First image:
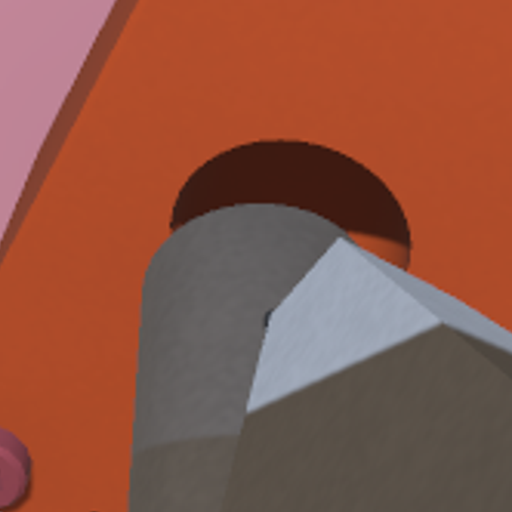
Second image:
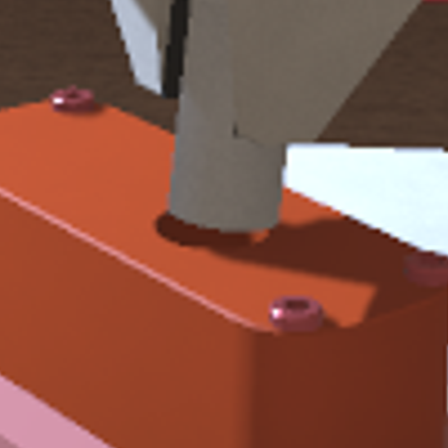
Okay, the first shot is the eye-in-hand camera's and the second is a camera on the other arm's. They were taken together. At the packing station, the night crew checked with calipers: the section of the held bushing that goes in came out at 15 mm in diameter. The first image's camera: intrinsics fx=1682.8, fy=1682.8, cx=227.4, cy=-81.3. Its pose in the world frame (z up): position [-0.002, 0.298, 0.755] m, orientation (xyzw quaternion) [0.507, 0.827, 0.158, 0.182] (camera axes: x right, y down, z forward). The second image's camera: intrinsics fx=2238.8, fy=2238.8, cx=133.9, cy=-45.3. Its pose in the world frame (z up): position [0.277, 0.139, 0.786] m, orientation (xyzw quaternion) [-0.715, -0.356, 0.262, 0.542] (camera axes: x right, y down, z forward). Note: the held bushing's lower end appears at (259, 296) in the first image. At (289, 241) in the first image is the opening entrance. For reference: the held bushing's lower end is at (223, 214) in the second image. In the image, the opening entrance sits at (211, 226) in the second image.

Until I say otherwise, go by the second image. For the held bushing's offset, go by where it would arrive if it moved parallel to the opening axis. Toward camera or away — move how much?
2.5 mm away from the camera.

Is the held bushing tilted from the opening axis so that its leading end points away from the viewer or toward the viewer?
toward

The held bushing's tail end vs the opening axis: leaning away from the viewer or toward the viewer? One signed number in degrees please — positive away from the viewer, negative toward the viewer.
6.5

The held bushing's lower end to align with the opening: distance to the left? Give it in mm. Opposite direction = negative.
1.5

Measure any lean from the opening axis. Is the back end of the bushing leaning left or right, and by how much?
Right, 5.3°
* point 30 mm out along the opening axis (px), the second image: (216, 13)
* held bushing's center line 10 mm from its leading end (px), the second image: (231, 141)
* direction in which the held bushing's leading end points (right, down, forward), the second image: [-0.11, 0.98, 0.17]
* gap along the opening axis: 2.9 mm
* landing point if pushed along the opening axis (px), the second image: (222, 233)
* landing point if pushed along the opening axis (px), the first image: (264, 268)

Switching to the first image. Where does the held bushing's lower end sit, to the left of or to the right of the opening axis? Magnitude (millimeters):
left, 1.3 mm

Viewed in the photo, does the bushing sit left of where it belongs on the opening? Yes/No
Yes

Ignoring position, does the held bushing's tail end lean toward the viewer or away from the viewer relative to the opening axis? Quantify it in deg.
away, 1.0°

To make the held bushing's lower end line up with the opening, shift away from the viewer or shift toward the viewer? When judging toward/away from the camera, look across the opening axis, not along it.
toward

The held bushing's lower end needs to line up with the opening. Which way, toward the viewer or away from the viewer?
toward
